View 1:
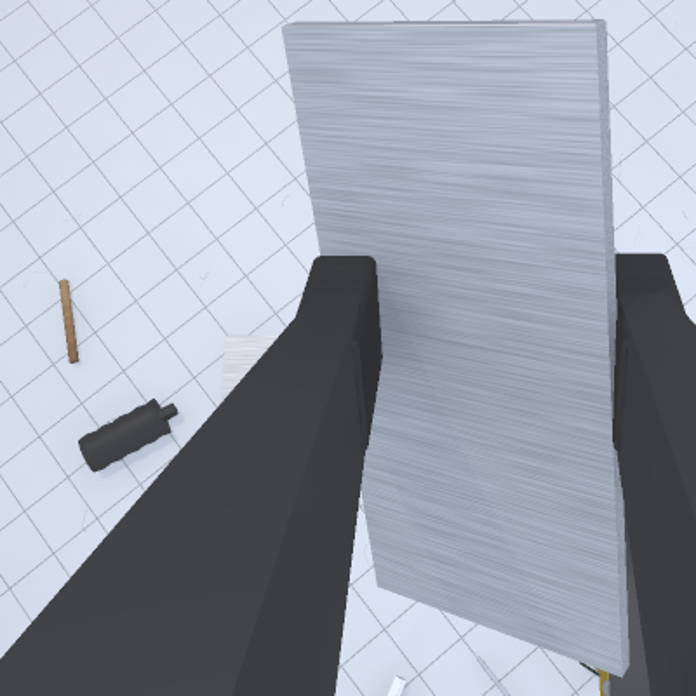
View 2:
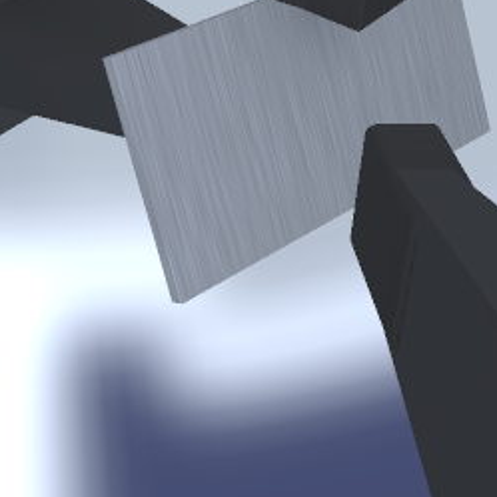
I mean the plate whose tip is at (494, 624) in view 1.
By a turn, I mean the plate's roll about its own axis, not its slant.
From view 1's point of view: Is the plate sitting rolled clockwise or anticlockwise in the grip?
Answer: clockwise
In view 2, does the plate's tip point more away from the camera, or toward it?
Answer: toward
